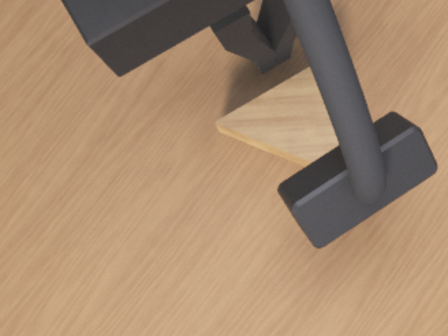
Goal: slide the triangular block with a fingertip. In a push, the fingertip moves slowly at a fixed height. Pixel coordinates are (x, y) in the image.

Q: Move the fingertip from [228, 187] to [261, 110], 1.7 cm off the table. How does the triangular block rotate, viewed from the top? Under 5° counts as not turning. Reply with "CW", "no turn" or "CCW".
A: CW
